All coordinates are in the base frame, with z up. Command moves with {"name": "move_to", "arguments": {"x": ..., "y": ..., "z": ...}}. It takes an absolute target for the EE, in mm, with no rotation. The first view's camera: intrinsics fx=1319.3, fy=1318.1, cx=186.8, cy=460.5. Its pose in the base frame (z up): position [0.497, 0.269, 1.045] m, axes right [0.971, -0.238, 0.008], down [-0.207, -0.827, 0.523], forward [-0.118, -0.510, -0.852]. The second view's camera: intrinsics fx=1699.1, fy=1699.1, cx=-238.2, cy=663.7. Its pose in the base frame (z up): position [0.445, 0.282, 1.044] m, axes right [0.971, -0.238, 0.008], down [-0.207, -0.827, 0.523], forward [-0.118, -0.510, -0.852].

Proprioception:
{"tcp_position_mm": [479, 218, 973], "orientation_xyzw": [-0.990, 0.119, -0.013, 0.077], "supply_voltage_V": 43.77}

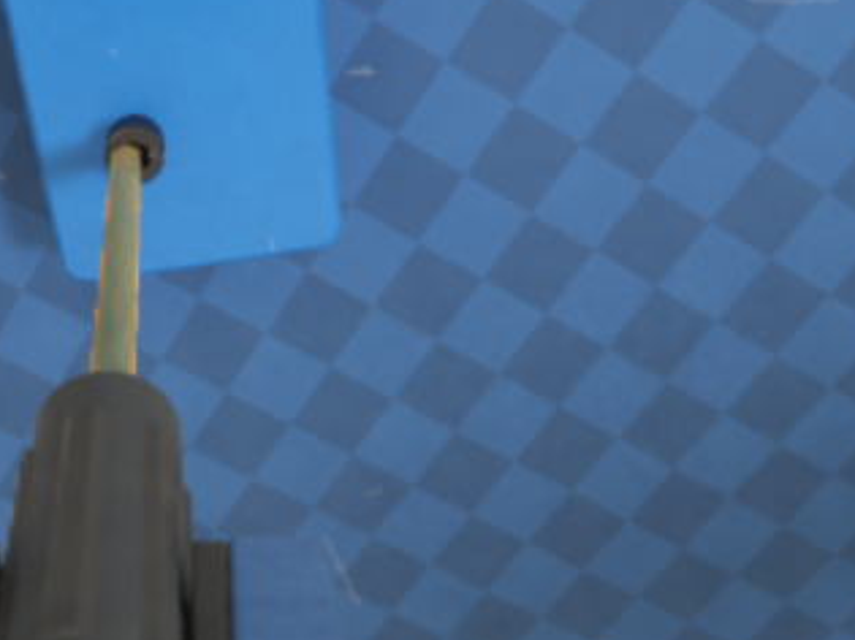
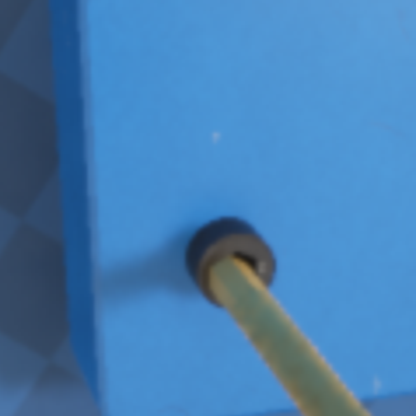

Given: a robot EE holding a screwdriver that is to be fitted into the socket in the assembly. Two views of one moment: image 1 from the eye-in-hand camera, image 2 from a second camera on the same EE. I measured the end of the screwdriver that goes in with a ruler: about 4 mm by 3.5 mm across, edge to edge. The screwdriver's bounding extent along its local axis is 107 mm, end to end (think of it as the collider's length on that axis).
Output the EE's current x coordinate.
479
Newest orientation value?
[-0.990, 0.119, -0.013, 0.077]
